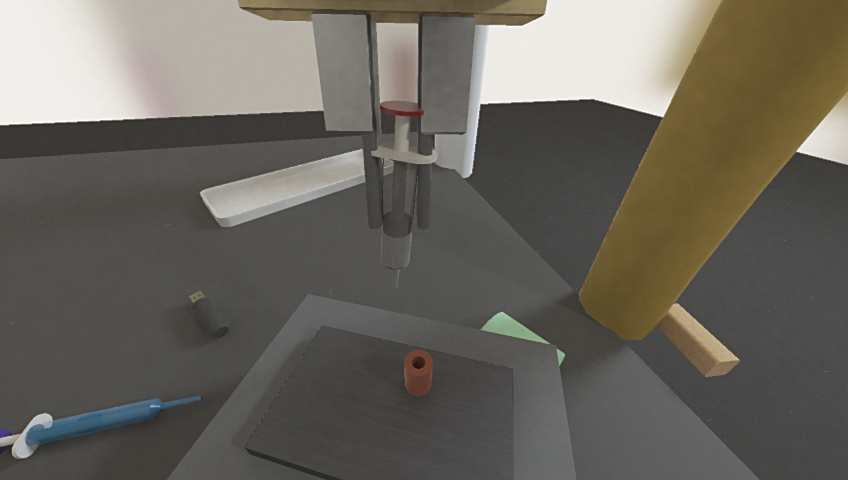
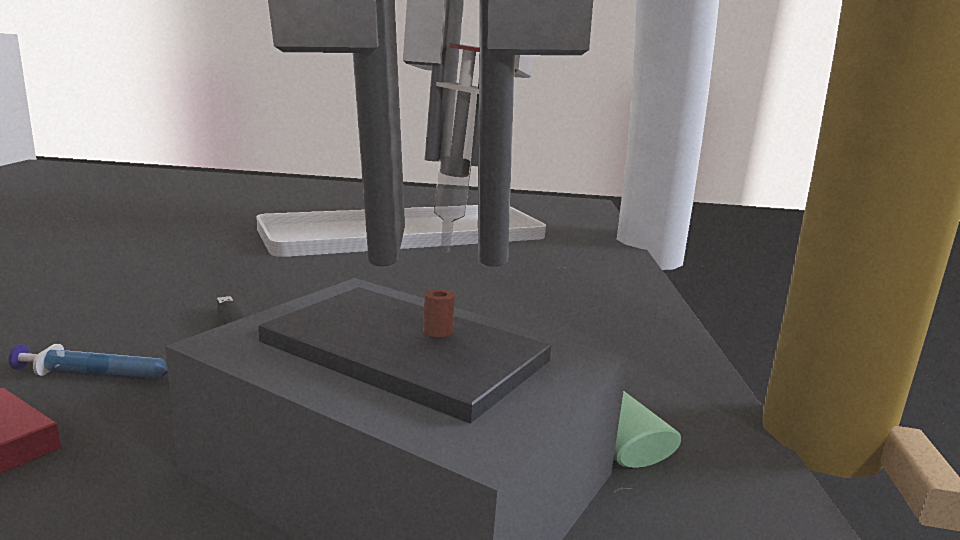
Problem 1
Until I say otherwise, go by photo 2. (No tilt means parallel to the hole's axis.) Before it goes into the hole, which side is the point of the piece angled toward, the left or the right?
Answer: It's angled toward the left.
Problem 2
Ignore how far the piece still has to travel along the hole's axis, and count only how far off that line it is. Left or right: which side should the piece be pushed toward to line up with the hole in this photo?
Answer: left
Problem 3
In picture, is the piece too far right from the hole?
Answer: Yes
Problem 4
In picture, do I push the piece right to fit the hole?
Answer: No
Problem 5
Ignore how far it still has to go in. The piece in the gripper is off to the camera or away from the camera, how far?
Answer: Away from the camera, 40 mm.
